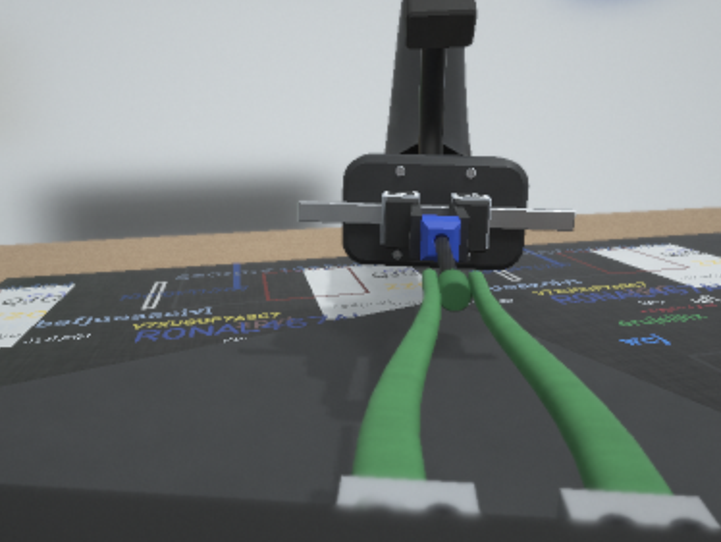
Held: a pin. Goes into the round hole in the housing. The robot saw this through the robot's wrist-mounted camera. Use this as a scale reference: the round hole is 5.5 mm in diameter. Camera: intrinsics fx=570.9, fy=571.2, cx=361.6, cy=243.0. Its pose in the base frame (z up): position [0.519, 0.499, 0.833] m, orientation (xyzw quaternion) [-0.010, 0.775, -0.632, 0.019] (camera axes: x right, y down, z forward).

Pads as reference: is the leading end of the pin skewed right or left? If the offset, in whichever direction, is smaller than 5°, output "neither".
neither
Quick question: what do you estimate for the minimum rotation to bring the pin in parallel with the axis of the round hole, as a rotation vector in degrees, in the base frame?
[4, 0, -1]
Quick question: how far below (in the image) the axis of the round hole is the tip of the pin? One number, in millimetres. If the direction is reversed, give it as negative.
-0.1
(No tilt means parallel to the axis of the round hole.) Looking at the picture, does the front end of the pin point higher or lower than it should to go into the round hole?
higher
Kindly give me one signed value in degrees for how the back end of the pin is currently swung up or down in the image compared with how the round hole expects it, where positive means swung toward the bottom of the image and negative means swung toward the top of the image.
+4°
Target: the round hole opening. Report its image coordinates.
(441, 241)
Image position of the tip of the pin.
(441, 243)
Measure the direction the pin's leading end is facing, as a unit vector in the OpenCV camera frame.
[0.07, -0.27, 0.96]
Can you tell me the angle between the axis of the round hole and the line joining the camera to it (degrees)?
12°
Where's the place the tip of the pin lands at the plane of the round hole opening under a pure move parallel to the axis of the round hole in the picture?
(441, 241)
